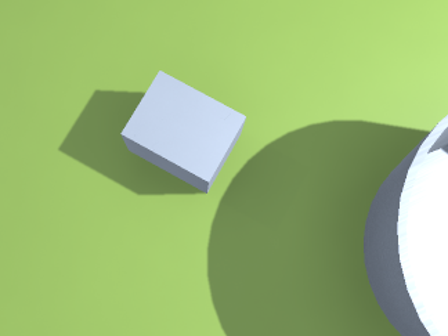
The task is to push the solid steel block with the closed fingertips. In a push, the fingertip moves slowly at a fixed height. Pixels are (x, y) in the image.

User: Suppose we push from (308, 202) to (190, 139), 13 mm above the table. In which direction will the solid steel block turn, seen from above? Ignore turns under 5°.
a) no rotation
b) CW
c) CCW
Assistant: a
